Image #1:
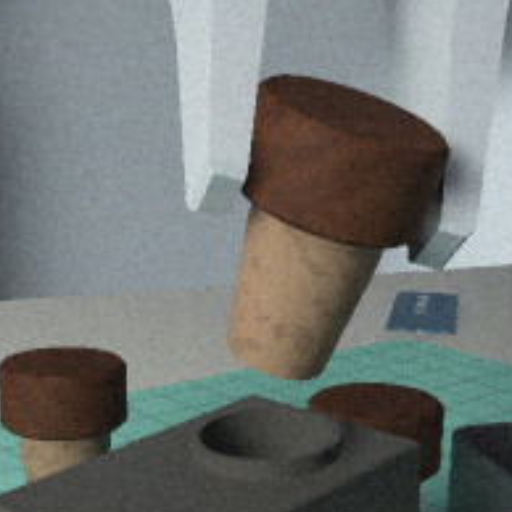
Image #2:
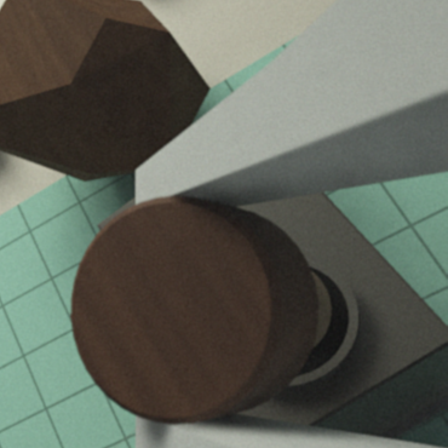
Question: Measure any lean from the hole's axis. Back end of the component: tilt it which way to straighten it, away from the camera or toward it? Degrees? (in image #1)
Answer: Away from the camera, 9.4°

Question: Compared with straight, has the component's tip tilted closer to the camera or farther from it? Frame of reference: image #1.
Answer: Farther from the camera.

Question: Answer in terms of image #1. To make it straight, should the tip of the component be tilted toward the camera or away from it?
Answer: The tip should be tilted 9.4° toward the camera.

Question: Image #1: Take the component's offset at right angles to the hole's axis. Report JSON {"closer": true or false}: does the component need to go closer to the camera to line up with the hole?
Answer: {"closer": true}

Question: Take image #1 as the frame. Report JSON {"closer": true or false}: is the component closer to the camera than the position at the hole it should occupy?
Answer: {"closer": false}

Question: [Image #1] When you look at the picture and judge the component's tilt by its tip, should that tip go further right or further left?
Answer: The tip should go further right.

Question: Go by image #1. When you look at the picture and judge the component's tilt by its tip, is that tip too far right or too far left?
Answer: The tip is too far left.

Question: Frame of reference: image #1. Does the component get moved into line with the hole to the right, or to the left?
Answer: left

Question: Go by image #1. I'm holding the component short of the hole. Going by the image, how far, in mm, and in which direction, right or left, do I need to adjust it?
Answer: 2.1 mm, left

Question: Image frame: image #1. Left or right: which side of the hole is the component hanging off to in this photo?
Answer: right
